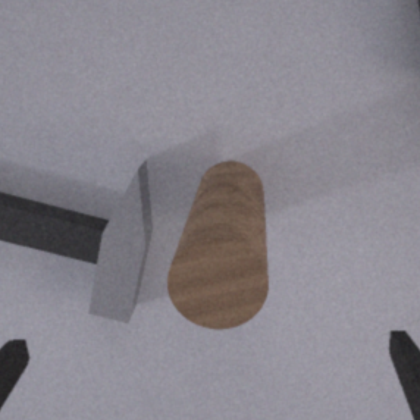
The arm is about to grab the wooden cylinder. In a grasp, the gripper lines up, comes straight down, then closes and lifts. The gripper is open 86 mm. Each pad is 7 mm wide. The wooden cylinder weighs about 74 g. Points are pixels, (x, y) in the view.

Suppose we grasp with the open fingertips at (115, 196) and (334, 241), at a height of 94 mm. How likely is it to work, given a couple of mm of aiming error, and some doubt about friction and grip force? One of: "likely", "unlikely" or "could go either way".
unlikely
